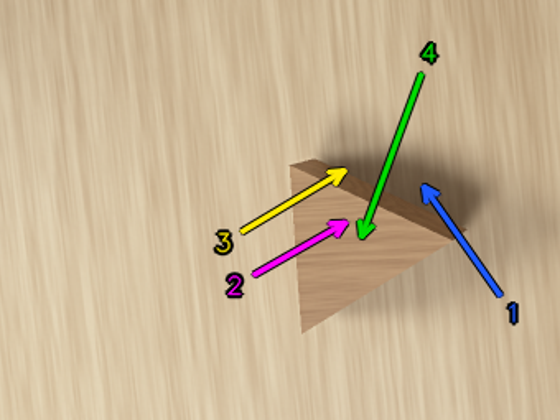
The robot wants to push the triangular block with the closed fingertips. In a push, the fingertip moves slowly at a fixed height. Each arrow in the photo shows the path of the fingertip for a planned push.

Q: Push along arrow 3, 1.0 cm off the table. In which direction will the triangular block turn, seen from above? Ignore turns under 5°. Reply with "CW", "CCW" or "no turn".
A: CW

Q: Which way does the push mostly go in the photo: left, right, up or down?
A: right
